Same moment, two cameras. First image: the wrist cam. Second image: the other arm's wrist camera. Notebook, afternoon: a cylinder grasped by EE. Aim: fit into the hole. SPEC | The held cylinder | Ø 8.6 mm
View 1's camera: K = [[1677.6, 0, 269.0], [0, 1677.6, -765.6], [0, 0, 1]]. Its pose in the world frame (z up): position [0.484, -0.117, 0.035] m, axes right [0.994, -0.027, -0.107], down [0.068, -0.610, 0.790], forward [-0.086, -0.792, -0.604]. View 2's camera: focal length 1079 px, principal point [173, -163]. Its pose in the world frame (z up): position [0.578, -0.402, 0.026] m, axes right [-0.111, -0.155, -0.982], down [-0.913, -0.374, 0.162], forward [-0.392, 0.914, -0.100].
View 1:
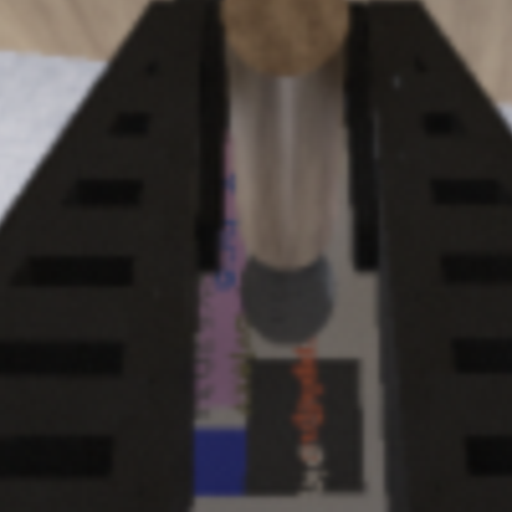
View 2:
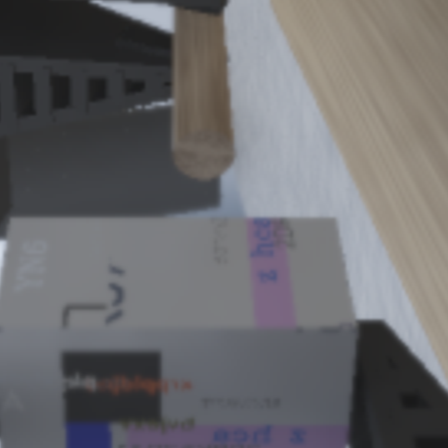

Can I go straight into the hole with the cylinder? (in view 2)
Yes. It's lined up and straight, so slide it straight in.
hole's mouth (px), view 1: [287, 289]
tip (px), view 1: [287, 212]
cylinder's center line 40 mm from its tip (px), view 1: [285, 26]
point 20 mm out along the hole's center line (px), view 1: [287, 222]
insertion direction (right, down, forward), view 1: [0.01, 0.73, 0.69]
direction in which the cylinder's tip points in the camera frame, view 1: [0.01, 0.73, 0.69]
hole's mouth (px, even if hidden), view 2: [209, 280]
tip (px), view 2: [204, 154]
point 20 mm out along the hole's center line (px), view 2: [204, 167]
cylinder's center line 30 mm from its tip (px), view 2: [199, 33]
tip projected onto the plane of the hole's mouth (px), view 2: [209, 280]
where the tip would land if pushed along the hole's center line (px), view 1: [287, 289]
